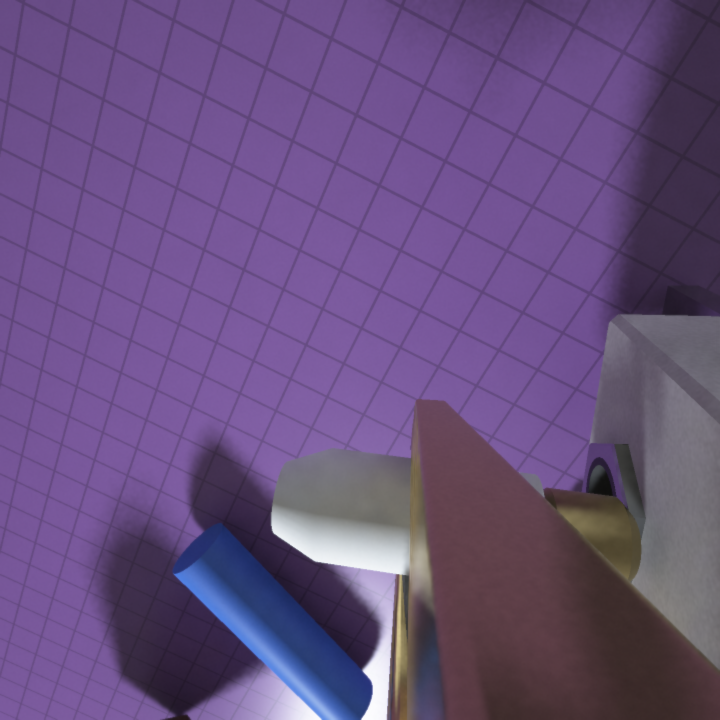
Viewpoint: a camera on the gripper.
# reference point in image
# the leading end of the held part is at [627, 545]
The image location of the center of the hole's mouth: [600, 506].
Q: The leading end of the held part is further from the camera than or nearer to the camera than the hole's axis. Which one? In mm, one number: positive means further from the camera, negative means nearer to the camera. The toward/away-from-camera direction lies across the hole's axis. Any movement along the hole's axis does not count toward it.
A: -13.0
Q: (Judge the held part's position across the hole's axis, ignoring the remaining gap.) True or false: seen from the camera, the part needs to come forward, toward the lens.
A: False
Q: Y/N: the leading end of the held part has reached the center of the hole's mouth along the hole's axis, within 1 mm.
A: yes
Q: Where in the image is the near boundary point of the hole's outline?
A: [614, 505]
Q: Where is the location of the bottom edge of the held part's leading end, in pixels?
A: [627, 580]
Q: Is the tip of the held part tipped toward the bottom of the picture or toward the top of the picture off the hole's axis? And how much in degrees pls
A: 3.8° down
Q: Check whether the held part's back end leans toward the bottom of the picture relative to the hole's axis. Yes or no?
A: no
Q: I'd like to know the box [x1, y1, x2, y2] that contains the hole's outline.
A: [588, 465, 614, 548]
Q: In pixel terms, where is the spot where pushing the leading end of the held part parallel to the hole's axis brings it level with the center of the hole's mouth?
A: [630, 546]
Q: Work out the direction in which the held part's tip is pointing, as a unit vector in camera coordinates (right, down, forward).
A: [0.99, 0.11, -0.10]
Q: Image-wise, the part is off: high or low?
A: Low
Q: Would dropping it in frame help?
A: No
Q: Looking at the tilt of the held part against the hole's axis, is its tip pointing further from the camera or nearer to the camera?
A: further
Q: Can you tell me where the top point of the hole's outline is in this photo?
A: [598, 465]
